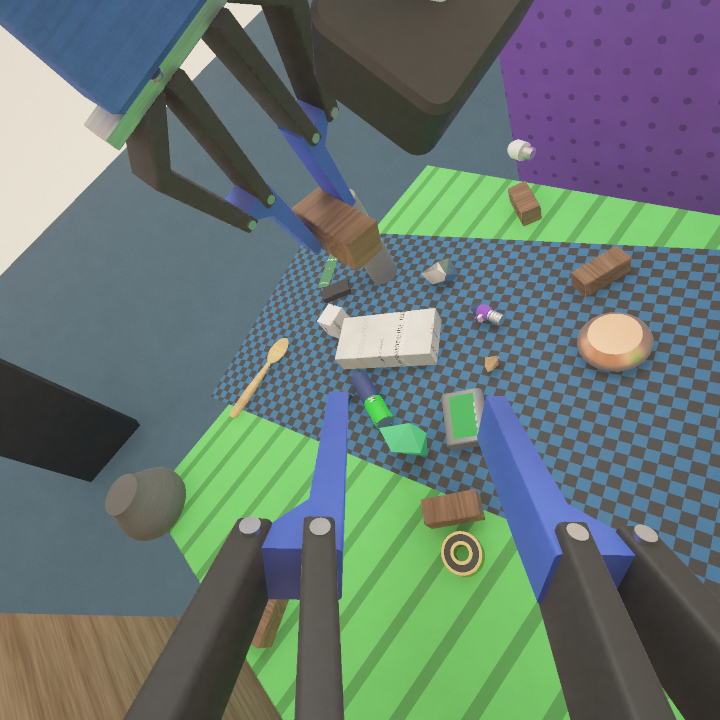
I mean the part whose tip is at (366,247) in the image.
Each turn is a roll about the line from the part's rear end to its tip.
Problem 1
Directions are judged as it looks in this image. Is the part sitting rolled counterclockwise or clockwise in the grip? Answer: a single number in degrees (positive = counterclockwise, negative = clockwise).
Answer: -17
